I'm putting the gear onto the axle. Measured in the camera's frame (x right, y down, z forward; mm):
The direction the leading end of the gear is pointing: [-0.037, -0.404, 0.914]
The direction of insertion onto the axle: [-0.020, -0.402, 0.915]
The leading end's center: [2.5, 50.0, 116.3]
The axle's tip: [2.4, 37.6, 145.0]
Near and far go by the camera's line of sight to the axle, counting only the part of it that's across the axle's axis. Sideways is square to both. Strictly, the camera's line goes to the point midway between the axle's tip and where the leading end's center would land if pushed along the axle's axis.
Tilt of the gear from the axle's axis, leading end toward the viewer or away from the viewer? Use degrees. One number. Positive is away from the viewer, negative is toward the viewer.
0
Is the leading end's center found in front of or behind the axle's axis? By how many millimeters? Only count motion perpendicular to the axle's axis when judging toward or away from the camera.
0 mm
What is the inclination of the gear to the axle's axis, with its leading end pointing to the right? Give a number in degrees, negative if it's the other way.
-1
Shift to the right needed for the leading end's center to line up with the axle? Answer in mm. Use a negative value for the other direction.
1
